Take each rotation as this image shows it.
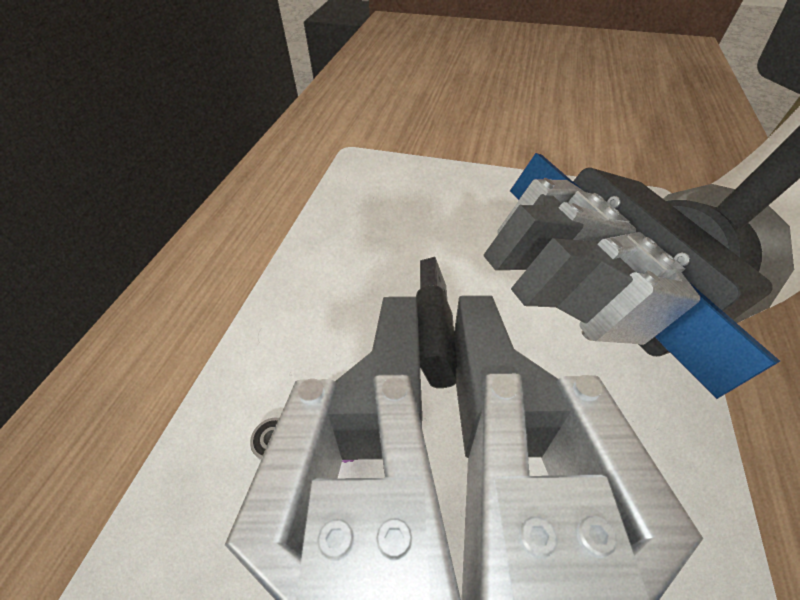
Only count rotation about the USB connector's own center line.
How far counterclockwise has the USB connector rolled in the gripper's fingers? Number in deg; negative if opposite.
19
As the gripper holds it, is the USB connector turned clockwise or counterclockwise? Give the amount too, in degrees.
19° counterclockwise
